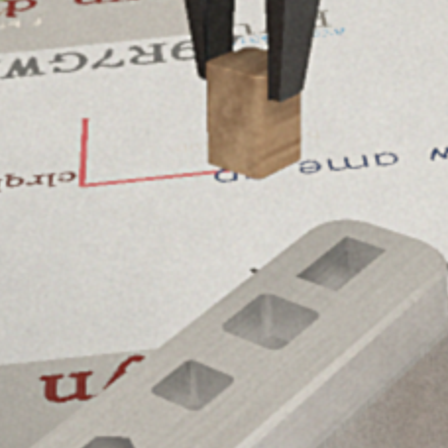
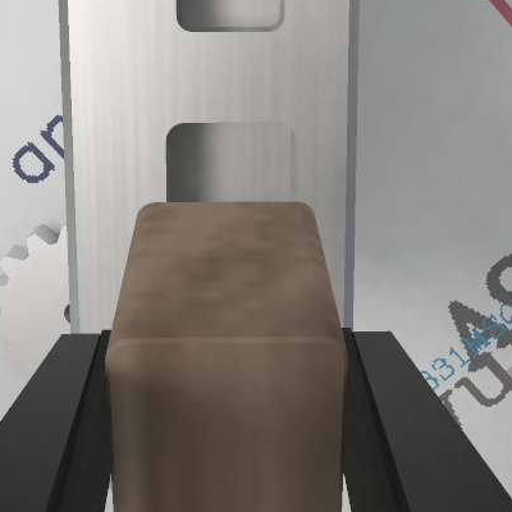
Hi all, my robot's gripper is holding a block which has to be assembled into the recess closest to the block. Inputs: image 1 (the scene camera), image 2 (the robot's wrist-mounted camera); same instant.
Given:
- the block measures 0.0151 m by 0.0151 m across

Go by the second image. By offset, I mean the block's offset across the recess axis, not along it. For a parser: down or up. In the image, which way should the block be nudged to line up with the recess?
down
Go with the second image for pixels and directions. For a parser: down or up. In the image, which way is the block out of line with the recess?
up
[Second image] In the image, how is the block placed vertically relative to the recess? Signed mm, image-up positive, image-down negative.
+0.8 mm
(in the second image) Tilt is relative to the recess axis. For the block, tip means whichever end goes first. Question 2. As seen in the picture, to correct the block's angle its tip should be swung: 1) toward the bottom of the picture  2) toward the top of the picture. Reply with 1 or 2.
1
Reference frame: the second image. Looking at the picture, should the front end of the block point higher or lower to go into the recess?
lower
